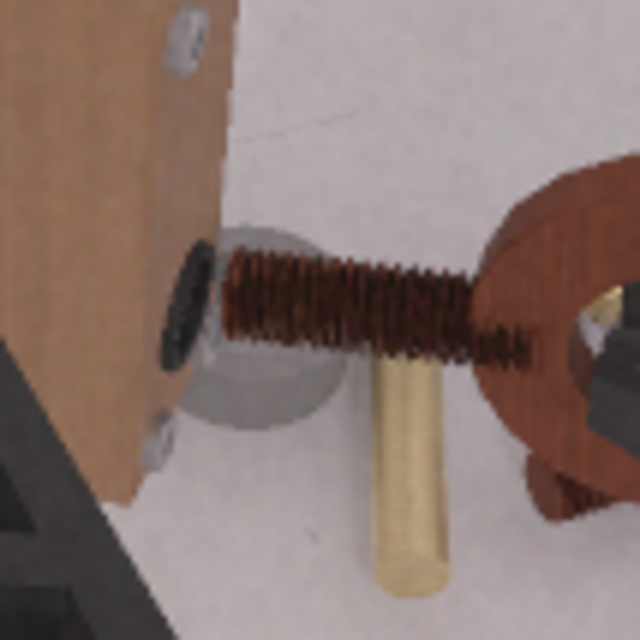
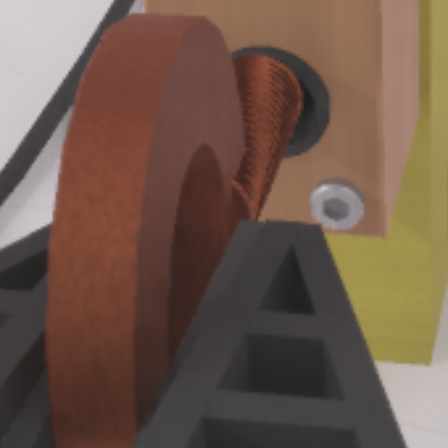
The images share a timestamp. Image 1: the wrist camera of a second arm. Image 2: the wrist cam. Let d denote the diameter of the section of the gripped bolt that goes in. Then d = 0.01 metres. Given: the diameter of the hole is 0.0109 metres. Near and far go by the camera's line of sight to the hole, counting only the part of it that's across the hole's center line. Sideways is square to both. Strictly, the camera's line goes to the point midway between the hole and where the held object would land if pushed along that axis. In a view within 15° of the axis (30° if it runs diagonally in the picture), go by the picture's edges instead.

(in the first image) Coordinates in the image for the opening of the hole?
(195, 308)

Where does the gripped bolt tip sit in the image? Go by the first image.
(232, 292)

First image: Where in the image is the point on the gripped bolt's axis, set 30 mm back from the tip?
(527, 326)

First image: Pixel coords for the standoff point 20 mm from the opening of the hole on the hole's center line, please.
(382, 363)

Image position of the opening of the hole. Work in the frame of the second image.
(266, 108)

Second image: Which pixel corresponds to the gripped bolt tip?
(258, 95)

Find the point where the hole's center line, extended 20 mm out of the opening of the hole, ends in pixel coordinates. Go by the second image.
(224, 206)

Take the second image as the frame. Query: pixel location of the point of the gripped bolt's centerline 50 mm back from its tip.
(155, 310)

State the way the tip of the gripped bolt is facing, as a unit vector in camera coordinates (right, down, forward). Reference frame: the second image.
[-0.01, -0.48, 0.88]

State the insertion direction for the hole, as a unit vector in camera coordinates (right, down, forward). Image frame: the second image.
[0.07, -0.62, 0.78]

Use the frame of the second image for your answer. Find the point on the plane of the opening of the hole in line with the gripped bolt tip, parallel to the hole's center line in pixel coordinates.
(265, 78)

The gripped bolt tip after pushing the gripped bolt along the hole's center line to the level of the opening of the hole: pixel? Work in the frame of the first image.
(198, 282)

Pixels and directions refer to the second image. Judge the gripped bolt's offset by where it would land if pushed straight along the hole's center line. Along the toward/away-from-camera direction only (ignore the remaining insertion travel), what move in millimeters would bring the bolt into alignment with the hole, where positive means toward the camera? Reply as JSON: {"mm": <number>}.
{"mm": -3.6}

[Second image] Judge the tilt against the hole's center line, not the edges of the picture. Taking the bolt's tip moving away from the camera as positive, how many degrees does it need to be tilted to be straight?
-11°

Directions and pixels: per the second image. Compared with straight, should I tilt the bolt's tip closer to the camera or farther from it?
Closer to the camera.

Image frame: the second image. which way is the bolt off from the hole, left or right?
left

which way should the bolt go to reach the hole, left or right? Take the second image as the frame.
right

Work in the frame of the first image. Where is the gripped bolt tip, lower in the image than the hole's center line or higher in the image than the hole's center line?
higher

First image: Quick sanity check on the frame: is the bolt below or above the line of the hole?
Above
